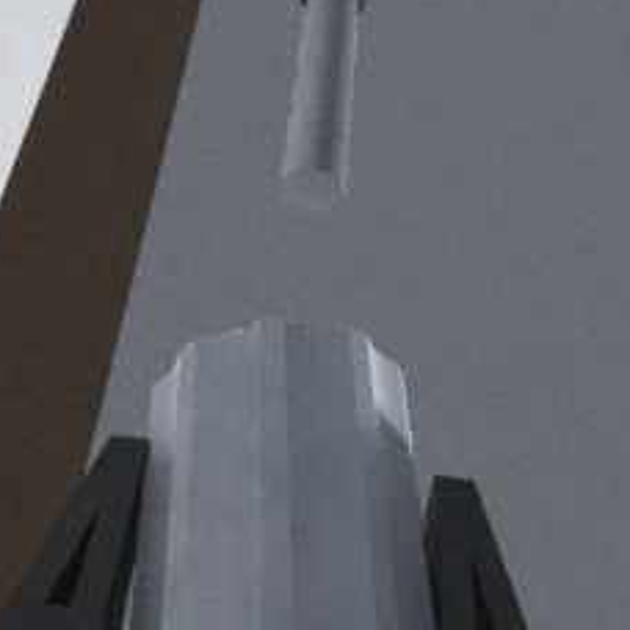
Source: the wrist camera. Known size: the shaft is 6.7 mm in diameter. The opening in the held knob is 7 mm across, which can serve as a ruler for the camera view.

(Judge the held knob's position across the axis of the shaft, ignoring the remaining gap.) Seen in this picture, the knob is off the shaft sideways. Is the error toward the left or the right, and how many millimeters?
Toward the left, 1.0 mm
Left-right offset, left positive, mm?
1.0 mm
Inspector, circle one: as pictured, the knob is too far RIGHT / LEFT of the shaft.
Left
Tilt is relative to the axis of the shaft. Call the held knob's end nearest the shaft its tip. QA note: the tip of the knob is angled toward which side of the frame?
Left
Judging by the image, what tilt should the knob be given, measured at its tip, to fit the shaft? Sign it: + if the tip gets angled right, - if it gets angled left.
9°
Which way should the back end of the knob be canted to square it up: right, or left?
It should be canted left.
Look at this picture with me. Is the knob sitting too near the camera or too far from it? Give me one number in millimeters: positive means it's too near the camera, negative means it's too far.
-3.2 mm
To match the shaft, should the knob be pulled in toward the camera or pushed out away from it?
Pulled in
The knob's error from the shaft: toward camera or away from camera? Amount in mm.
Away from camera, 3.2 mm.
